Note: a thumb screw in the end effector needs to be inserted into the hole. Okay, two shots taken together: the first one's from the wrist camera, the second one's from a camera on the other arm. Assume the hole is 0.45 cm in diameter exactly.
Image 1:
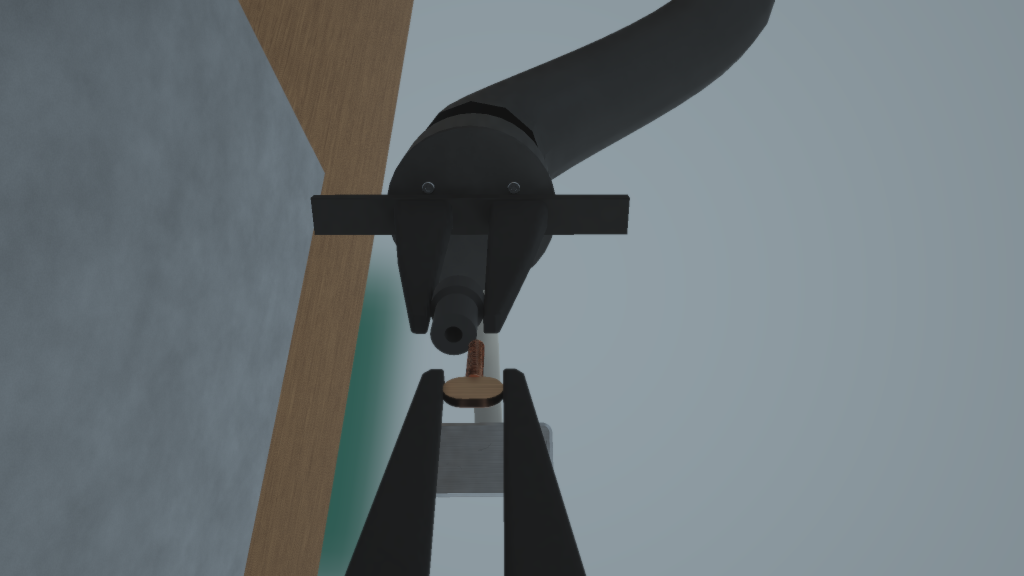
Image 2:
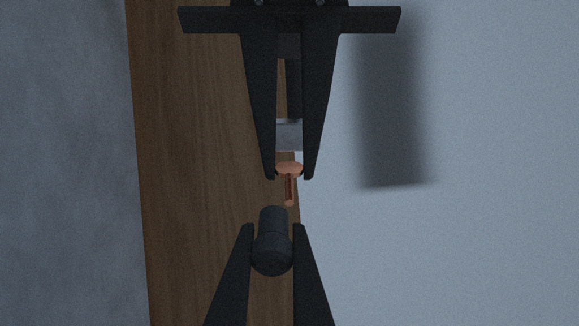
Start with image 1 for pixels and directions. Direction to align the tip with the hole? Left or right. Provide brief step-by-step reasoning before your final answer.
Tip at (476, 346), hole at (453, 334)
Gap along the axis ≈ 6.4 mm
Pushed straight in, it lands at (477, 334)
Its miss has a component of 23.8 px right
Scale that way ≈ 4.0 px/mm
Offset = 23.8 / 4.0 = 6.0 mm
Answer: left

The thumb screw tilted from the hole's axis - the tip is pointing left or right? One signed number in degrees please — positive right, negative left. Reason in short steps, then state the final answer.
Tip at (476, 346)
20 mm back along its center line: (473, 389)
If it were straight, that would be at (473, 389)
The difference has a component of 0.0 px left
At about 4.68 px/mm, that's 0.0 / 4.68 = 0.0 mm
Its tail end leans asin(0.0 / 20) = 0° that way
Answer: 0
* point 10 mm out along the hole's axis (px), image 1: (450, 353)
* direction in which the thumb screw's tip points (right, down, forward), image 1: [-0.02, -0.38, 0.93]
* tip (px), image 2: (289, 203)
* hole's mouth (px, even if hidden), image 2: (273, 215)
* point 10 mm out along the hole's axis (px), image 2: (274, 197)
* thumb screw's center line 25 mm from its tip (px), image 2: (289, 163)
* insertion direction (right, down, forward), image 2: [0.00, 0.65, -0.76]
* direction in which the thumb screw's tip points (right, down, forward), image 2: [0.00, 0.65, -0.76]
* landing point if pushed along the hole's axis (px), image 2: (289, 215)
